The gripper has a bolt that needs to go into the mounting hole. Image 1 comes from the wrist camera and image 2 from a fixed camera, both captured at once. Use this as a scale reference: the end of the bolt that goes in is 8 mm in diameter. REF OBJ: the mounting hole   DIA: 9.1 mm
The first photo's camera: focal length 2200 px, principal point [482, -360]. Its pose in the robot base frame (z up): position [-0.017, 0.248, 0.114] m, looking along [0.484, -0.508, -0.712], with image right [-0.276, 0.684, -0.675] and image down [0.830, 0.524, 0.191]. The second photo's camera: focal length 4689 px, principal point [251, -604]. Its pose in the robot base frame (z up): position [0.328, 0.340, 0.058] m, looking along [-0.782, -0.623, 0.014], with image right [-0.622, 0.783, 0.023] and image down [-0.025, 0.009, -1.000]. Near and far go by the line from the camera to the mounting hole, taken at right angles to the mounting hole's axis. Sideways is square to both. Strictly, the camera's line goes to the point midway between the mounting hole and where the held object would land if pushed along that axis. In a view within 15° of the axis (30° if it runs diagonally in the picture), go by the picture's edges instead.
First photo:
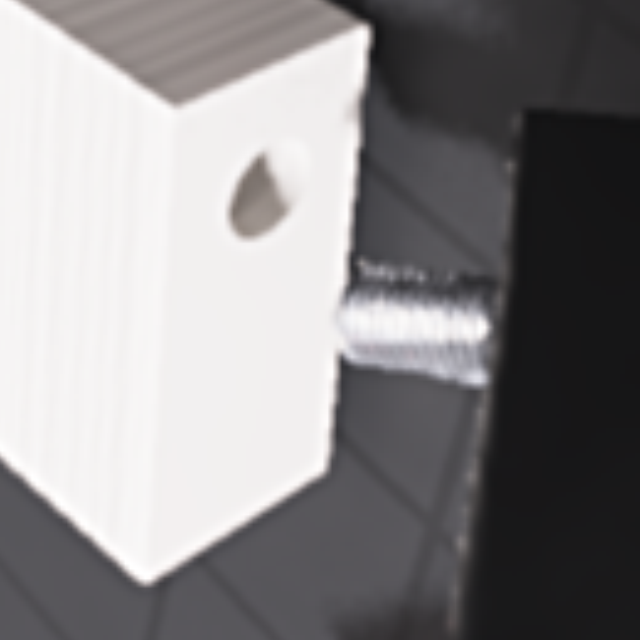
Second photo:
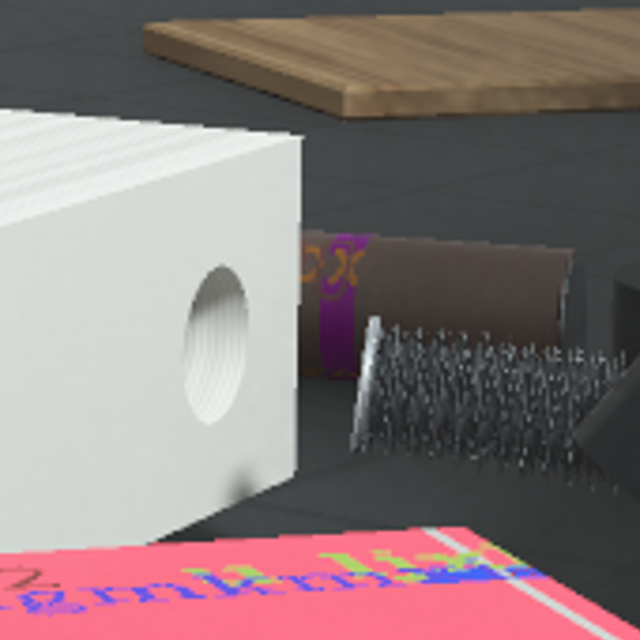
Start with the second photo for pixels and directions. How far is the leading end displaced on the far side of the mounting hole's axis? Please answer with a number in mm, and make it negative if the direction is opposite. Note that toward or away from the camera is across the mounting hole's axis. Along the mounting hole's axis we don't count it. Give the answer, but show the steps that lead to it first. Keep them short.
The second photo: leading end at [360, 383], mounting hole at [216, 344]
The first photo: leading end at [363, 311], mounting hole at [268, 190]
Let g be the gap along the axis, d the offset away from the second photo's camera, and s the offset downward in the second photo
s ≈ 1.3 mm
In the second photo it looks 8.3 mm out along the axis: 0.91 g + 0.41 d = 8.3
In the first photo it looks 3.5 mm across the axis (down is positive): -0.84 d - 0.54 s = 3.5
Solving: g = 11.4 mm, d = -5.0 mm
So: -5.0

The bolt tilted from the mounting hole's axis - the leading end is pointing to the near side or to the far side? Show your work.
If it were straight, the bolt would be seen about 68° from end-on
It's seen about 89° from end-on
Its tail end leans 89 - 68 = 21° to the far side, so its leading end points to the near side
So: near side

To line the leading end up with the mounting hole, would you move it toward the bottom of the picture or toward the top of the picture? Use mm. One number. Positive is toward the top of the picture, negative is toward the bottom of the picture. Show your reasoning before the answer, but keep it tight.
Leading end at [360, 383], mounting hole at [216, 344]
Gap along the axis ≈ 11.4 mm
Pushed straight in, it lands at [178, 363]
Its miss has a component of 22.8 px toward the bottom of the picture
Scale that way ≈ 17.57 px/mm
Offset = 22.8 / 17.57 = 1.3 mm
So: 1.3
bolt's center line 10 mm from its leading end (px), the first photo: [462, 326]
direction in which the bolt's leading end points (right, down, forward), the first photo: [-0.79, 0.07, 0.60]
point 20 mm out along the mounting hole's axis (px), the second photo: [535, 379]
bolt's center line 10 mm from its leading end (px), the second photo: [535, 410]
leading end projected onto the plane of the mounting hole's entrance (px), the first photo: [266, 242]
